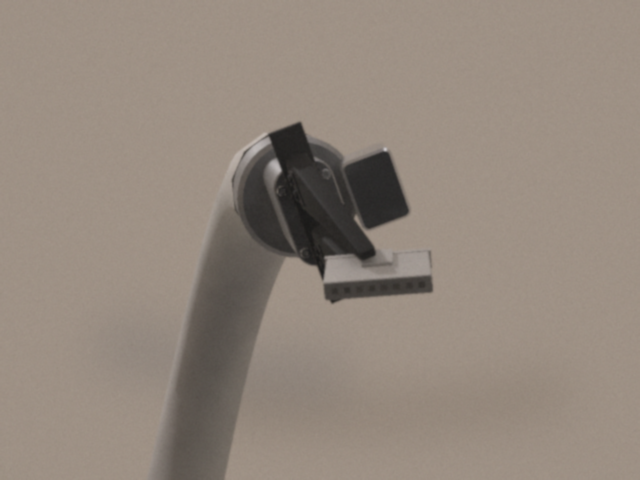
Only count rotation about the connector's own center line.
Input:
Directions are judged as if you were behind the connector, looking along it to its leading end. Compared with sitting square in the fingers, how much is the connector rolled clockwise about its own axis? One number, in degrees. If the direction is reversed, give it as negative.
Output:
-13

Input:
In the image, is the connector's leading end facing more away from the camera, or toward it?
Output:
toward

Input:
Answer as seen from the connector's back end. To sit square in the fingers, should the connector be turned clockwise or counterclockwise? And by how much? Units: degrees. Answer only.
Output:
clockwise, 13 degrees

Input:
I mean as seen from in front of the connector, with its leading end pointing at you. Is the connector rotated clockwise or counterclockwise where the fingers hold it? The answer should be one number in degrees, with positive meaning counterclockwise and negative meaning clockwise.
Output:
-13
